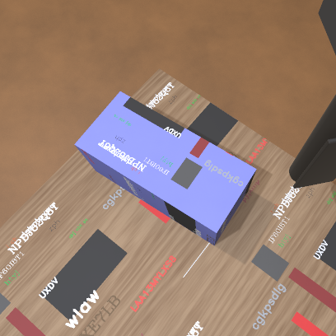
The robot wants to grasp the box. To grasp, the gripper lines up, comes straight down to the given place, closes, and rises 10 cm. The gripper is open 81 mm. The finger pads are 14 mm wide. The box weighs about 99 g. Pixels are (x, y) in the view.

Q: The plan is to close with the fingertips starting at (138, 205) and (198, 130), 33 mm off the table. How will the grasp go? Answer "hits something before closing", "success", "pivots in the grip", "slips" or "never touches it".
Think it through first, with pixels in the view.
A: Way in: clear.
The fingers overlap it by 21 mm from their tips.
Width at the pads: 57 mm
Once gripped, the pads press on it head-on.
Weight: about 99 g
Center of mass: (168, 170), 2 mm horizontally from the middle of where it's gripped
The pads can hold that.
Answer: success
